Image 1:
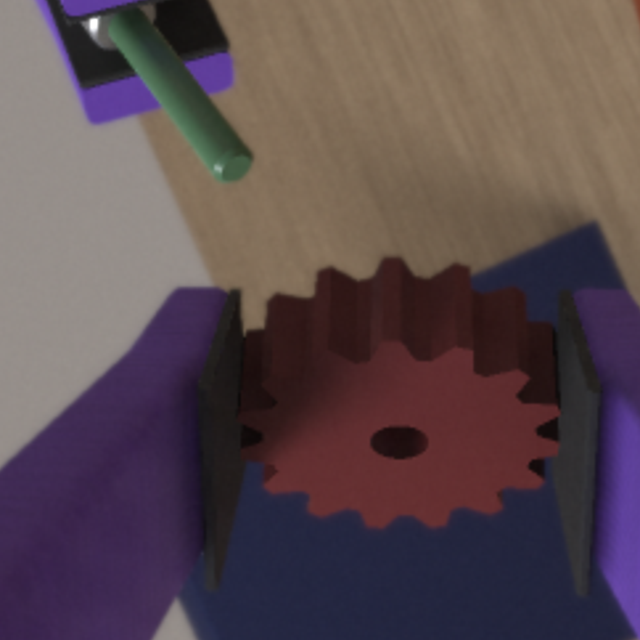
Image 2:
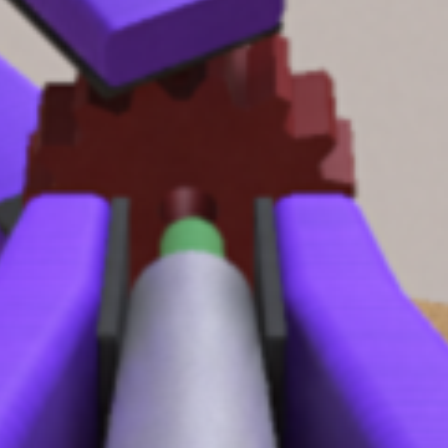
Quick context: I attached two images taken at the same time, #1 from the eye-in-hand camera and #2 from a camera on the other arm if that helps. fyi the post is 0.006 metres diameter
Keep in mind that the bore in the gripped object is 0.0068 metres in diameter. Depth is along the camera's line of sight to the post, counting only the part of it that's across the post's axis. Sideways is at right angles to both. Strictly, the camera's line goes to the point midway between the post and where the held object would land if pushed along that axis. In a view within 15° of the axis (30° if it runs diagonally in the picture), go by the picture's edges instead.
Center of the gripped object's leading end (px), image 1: [400, 360]
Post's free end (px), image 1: [236, 169]
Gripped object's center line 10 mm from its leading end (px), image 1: [399, 430]
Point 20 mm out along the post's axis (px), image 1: [311, 268]
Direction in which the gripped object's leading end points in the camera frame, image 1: [0.03, -0.81, 0.59]
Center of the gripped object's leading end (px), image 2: [188, 210]
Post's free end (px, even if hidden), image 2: [191, 248]
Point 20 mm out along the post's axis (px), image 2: [191, 218]
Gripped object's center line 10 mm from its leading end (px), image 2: [189, 156]
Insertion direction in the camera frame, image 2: [-0.07, 0.19, -0.98]
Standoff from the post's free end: 38 mm
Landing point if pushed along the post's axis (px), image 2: [187, 266]
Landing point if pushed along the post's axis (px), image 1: [248, 162]
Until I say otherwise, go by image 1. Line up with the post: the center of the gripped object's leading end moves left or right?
Left
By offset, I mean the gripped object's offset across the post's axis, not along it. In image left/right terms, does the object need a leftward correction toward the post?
Yes
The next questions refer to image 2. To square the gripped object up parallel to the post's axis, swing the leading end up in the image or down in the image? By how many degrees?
Up, 32°
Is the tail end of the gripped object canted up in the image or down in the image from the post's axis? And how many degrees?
Up, 32°
